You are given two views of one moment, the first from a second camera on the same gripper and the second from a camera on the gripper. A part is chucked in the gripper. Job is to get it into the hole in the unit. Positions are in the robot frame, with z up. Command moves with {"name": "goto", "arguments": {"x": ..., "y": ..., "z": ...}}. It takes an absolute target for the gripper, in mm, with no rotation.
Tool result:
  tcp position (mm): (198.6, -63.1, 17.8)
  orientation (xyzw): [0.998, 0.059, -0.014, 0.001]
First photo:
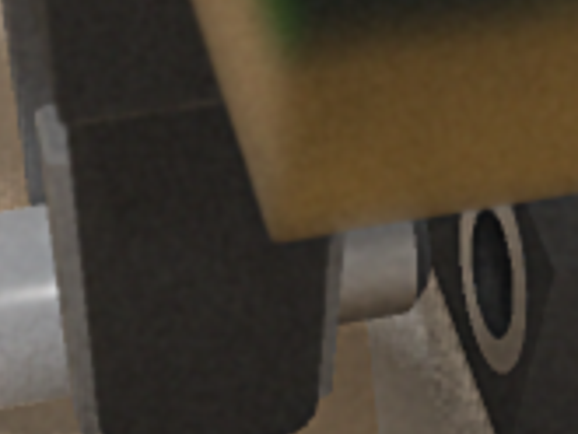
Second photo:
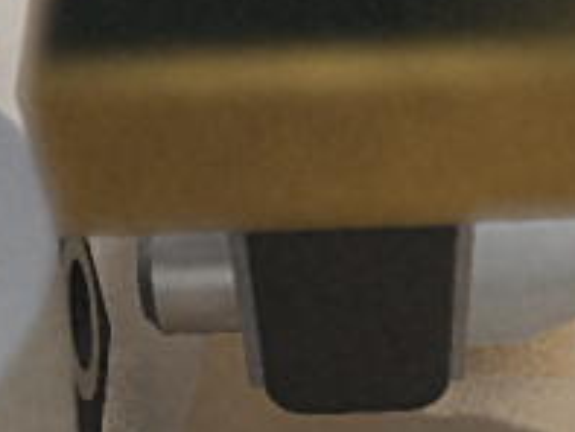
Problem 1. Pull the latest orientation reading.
[0.998, 0.059, -0.014, 0.001]
